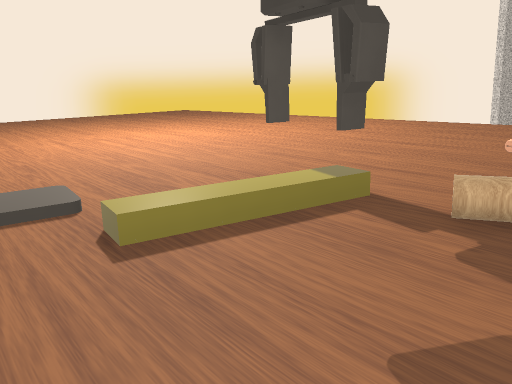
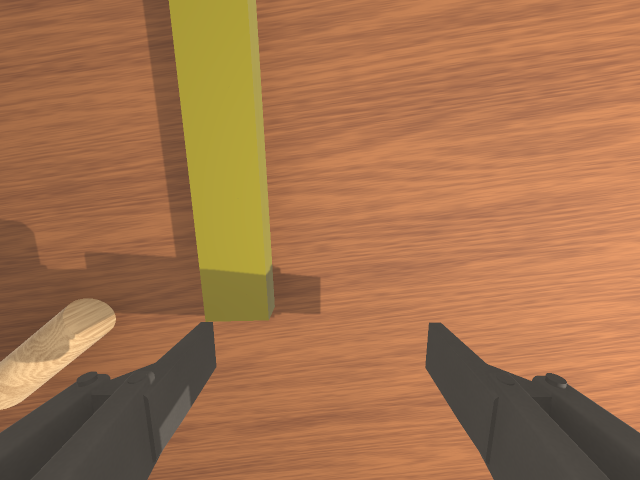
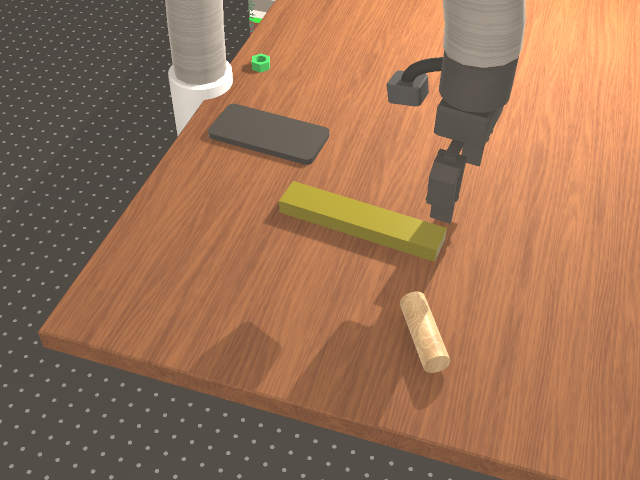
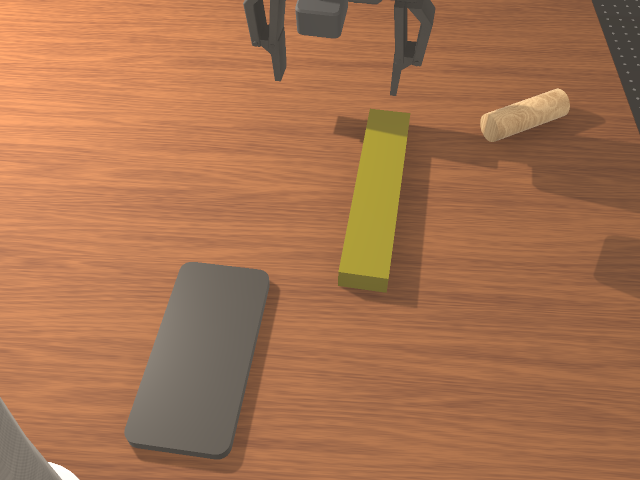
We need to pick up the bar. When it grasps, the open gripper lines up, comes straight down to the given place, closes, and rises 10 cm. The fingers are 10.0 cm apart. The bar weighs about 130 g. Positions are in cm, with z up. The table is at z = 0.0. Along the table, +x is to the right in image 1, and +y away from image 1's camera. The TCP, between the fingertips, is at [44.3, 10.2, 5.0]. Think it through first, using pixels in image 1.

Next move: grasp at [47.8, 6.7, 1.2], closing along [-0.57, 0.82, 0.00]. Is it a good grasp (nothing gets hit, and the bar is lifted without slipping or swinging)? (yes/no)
Open fingertips: [317, 167] and [409, 184]
Their height above the table: 1.2 cm
Way in: clear.
The fingers overlap it by 0.7 cm from their tips.
Width at the pads: 3.8 cm
Once gripped, the pads press on it head-on.
Weight: about 130 g
Center of mass: [249, 197], 9.6 cm horizontally from the middle of where it's gripped
The pads can hold that.
Answer: yes
